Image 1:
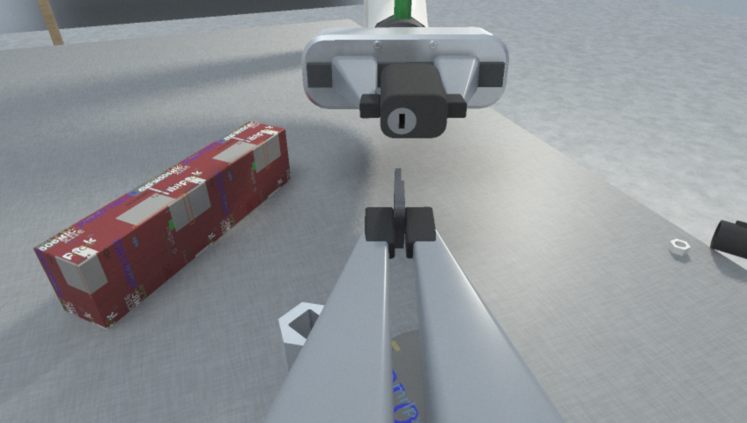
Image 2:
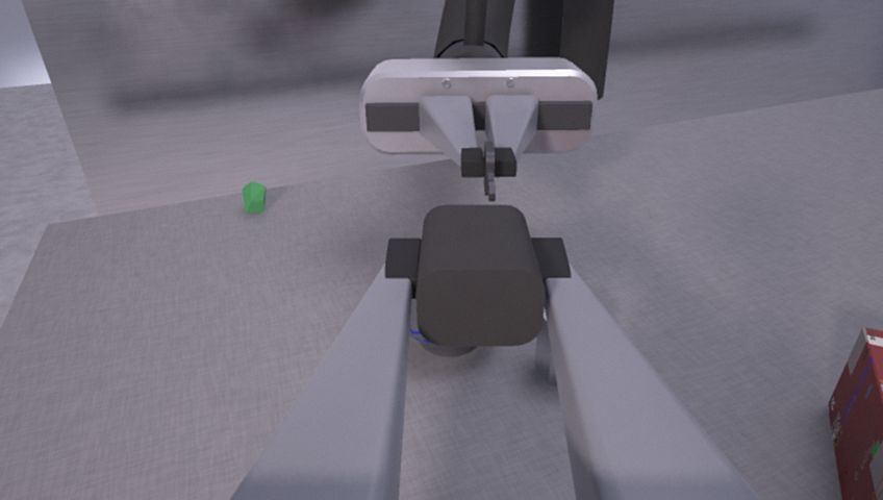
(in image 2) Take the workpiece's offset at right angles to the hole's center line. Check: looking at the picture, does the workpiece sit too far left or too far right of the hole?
Too far right
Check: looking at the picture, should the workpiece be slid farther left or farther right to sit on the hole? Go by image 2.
Farther left
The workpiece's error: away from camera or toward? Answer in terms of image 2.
Away from the camera.
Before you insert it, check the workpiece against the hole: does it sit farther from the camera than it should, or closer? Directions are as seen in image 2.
Farther
